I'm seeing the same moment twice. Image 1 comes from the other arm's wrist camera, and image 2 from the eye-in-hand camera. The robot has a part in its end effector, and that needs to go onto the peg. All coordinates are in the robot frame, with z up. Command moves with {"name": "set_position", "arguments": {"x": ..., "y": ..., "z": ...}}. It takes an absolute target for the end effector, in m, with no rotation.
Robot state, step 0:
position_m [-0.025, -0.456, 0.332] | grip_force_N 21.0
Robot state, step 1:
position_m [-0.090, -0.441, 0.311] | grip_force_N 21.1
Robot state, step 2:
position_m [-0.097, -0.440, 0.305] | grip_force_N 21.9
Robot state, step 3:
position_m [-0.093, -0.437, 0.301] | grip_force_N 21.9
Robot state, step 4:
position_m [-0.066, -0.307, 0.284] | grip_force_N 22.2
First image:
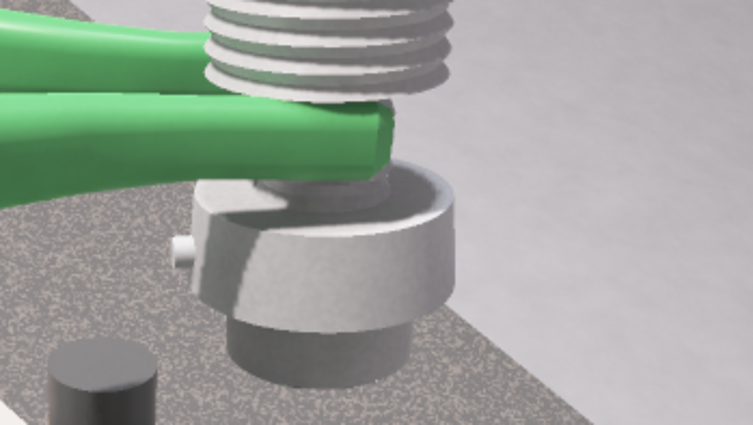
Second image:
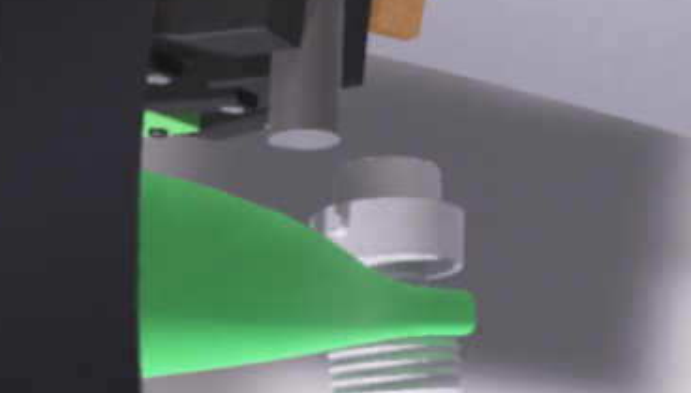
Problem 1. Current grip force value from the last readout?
22.2 N
